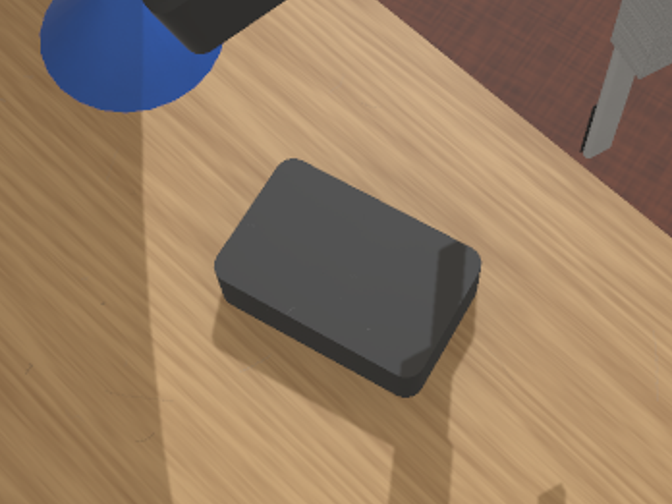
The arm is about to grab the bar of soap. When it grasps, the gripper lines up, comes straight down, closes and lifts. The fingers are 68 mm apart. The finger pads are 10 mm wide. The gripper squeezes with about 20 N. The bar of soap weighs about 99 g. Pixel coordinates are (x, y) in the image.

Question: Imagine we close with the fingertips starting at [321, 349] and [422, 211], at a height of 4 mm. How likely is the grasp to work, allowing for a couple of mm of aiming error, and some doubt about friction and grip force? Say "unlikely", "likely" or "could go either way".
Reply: could go either way
